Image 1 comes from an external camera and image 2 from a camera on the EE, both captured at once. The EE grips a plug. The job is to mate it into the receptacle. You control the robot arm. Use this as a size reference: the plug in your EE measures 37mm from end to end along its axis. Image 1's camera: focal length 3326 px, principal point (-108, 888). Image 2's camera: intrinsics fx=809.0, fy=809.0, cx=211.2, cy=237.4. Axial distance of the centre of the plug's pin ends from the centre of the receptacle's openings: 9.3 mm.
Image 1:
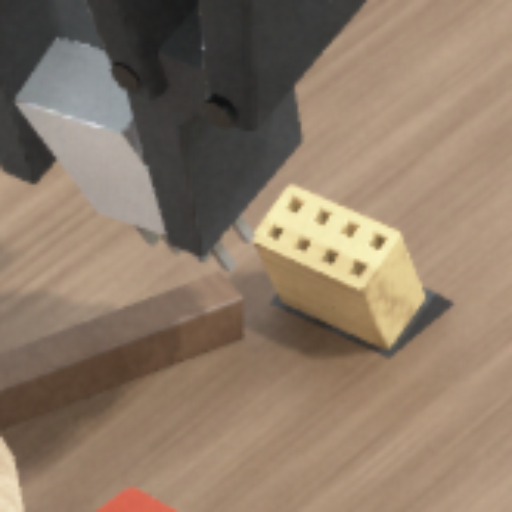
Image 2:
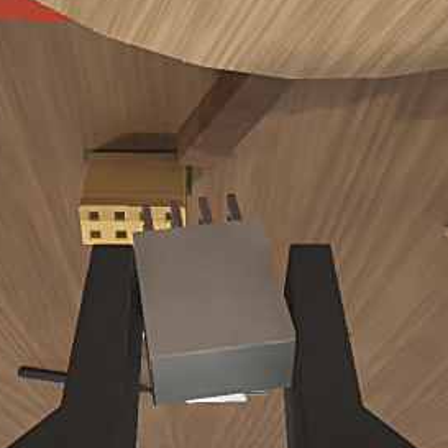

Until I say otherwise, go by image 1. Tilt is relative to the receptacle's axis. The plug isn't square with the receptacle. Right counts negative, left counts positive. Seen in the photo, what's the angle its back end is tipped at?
6.7°
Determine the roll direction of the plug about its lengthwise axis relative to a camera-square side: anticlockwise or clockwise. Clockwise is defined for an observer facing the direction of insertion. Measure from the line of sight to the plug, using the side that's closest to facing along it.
anticlockwise
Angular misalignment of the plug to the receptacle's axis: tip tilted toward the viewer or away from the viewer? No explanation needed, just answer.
toward
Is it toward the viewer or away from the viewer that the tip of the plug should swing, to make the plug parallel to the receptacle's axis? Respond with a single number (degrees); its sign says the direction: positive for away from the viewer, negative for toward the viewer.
6.7
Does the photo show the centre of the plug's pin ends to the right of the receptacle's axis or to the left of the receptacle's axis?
left
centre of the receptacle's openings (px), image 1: (325, 236)
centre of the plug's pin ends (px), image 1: (201, 239)
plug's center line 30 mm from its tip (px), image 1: (111, 115)
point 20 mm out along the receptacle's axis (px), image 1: (290, 158)
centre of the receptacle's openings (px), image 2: (133, 226)
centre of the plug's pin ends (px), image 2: (188, 212)
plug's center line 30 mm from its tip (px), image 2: (216, 337)
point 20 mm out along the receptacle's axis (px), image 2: (125, 301)
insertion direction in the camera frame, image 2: [0.00, -0.69, 0.72]
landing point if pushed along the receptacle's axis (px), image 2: (189, 179)
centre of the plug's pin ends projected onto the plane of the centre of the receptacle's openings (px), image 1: (218, 274)
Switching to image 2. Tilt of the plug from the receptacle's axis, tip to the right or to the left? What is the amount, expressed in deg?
left, 9.1°
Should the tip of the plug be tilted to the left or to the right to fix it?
The tip should be tilted to the right.
